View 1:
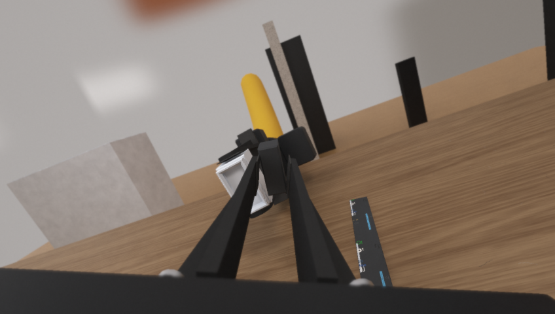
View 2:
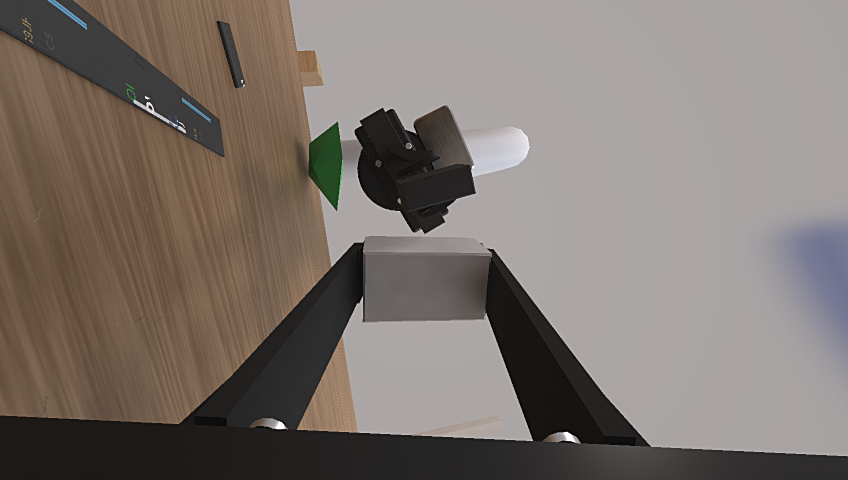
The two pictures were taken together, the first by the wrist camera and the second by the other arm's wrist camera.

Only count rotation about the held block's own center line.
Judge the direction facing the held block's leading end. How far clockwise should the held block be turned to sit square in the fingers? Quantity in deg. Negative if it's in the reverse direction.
-15

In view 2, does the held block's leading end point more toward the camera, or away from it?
Toward

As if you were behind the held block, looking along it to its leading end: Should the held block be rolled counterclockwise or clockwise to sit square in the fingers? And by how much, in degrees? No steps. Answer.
Clockwise, 15°
